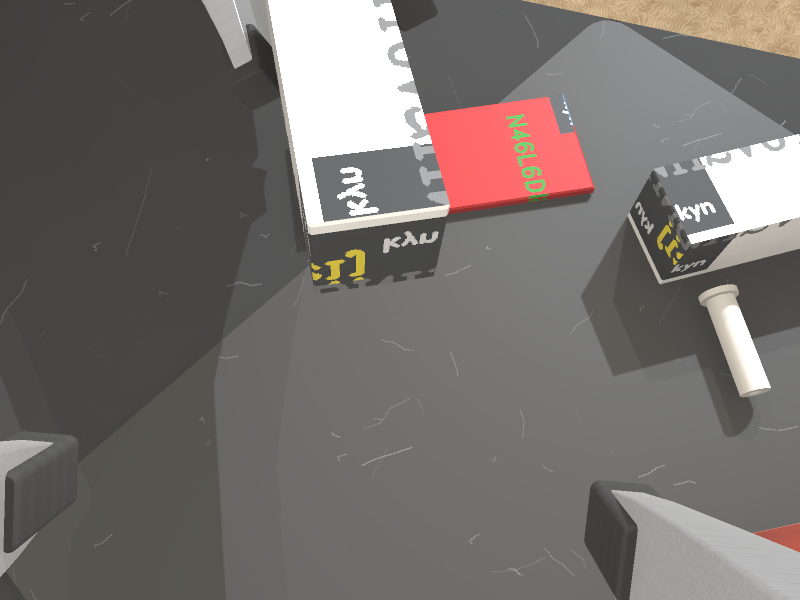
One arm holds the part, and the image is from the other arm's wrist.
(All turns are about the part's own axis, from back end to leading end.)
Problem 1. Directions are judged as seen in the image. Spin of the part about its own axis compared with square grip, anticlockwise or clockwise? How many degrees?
Clockwise, 26.4°
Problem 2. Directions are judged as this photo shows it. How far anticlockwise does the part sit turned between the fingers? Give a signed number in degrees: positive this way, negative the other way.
-26.4
